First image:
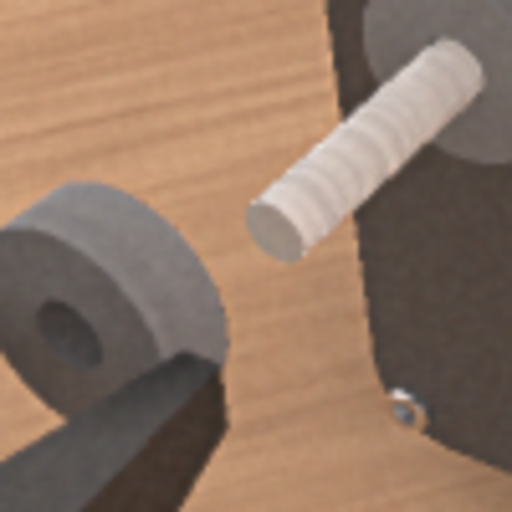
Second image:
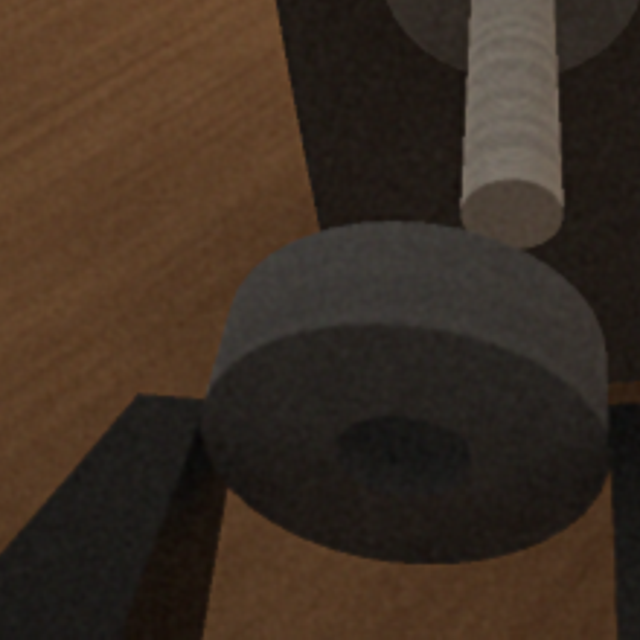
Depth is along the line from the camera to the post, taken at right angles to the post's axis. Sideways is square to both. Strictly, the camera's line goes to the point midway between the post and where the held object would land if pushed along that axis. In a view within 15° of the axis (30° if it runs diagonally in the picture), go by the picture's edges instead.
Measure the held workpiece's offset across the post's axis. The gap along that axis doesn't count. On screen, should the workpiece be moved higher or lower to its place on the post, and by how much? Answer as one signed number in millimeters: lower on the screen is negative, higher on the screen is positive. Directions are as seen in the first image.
-4.9 mm
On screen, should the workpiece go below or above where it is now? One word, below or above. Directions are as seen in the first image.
below
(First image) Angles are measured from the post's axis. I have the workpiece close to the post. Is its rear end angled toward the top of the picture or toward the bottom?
Top
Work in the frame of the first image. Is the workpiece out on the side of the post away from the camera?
Yes
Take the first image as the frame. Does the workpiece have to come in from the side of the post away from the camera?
Yes
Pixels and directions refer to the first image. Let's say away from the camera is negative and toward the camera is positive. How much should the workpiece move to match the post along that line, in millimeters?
+3.1 mm
